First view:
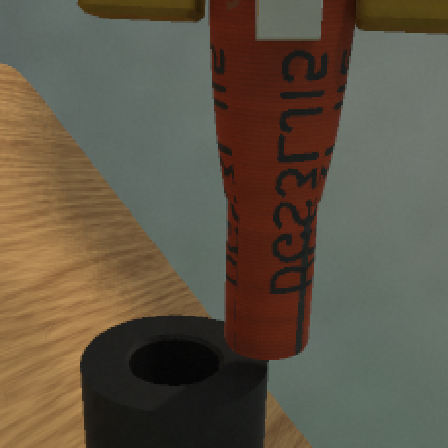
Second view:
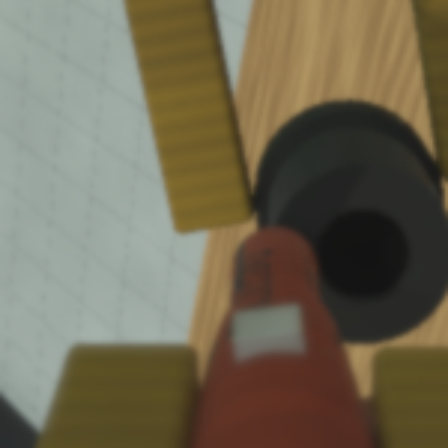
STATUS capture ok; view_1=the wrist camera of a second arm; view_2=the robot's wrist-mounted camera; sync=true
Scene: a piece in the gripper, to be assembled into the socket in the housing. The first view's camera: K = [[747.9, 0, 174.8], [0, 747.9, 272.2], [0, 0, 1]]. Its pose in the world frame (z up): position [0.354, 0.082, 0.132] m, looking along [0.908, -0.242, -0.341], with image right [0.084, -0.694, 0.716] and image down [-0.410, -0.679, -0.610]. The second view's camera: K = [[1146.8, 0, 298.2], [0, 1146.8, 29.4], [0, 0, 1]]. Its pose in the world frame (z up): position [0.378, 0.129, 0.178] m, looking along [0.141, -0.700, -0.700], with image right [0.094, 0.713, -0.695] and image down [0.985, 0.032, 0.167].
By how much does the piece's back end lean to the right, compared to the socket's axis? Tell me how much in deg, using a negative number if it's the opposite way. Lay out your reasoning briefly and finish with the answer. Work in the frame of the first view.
Tip at [265, 340]
20 mm back along its center line: [276, 116]
If it were straight, that would be at [276, 116]
The difference has a component of 0.0 px to the right
At about 12.86 px/mm, that's 0.0 / 12.86 = 0.0 mm
Its back end leans asin(0.0 / 20) = 0° that way
Answer: 0
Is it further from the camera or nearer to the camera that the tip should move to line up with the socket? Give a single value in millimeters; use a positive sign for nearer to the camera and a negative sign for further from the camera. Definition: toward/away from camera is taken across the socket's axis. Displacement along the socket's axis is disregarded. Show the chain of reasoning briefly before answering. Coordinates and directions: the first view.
The first view: tip at [265, 340], socket at [174, 358]
The second view: tip at [273, 265], socket at [364, 255]
Let g be the gap along the axis, d the offset away from the first view's camera, and s the offset to the right in the first view
s ≈ 8.3 mm
In the first view it looks 1.5 mm out along the axis: 0.86 g + 0.51 d - 0.04 s = 1.5
In the second view it looks -1.3 mm out along the axis: 0.34 g + 0.93 d - 0.14 s = -1.3
Solving: g = 2.8 mm, d = -1.2 mm
Answer: -1.2
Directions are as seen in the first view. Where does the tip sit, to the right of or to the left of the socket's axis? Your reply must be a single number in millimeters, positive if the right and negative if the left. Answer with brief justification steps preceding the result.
Tip at [265, 340], socket at [174, 358]
Gap along the axis ≈ 2.8 mm
Pushed straight in, it lands at [264, 366]
Its miss has a component of 90.5 px to the right
Scale that way ≈ 10.92 px/mm
Offset = 90.5 / 10.92 = 8.3 mm
Answer: +8.3
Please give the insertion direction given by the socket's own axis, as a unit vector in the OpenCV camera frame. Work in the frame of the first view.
[0.01, 0.91, 0.41]
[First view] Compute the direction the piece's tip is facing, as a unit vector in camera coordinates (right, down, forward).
[0.01, 0.91, 0.41]
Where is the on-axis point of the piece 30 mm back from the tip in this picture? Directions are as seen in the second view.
[280, 426]
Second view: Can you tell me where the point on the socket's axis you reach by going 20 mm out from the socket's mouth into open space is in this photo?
[388, 344]
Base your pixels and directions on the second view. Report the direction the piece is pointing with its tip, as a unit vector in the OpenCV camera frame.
[-0.04, -0.14, 0.99]
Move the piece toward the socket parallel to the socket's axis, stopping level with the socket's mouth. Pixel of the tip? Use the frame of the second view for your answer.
[273, 255]
